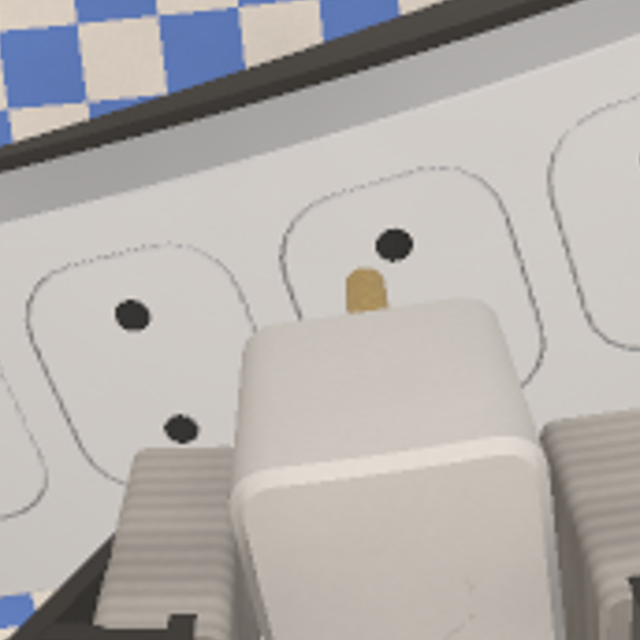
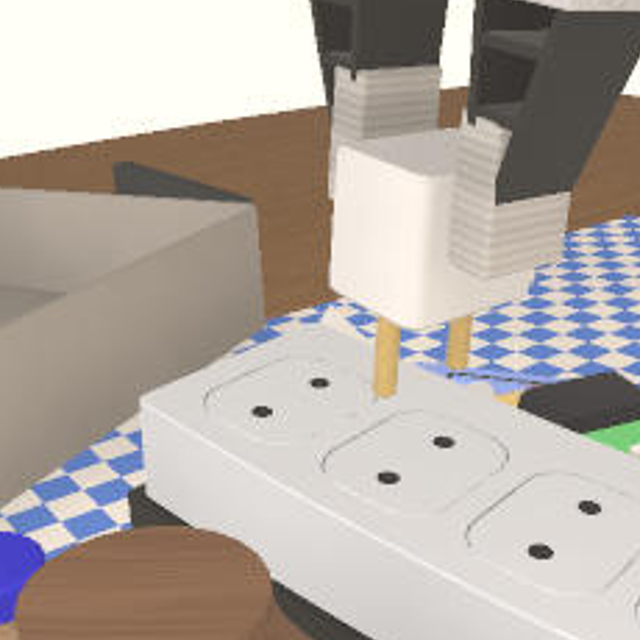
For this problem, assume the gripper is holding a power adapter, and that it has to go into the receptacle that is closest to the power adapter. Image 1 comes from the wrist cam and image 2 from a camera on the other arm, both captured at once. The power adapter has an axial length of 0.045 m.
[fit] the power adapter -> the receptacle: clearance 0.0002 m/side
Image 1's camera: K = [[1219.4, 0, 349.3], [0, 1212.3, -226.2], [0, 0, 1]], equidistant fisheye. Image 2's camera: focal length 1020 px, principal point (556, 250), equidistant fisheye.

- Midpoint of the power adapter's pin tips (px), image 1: (376, 355)
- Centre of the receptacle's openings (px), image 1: (415, 305)
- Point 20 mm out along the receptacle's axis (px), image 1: (428, 378)
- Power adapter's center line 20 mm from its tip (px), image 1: (388, 449)
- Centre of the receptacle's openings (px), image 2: (417, 459)
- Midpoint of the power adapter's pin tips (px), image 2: (421, 379)
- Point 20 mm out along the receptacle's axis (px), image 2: (423, 375)
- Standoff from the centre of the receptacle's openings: 23 mm
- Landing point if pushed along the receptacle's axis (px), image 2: (413, 480)
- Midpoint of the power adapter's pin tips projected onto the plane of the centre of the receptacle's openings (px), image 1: (368, 271)
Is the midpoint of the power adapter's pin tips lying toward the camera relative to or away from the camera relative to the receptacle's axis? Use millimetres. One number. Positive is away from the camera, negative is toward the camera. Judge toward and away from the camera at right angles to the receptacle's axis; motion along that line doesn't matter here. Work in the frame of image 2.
-8
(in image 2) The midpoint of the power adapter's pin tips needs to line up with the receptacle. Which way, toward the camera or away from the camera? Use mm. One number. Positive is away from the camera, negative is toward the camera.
8
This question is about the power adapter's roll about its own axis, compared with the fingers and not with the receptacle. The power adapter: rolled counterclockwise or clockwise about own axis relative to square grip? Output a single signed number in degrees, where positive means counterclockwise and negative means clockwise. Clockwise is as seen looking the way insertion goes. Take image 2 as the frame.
4
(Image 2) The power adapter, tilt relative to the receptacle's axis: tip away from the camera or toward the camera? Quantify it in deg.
1 degree toward
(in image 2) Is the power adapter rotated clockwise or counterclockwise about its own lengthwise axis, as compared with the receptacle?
Clockwise
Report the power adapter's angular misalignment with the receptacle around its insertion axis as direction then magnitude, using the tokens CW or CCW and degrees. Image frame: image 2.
CW 9
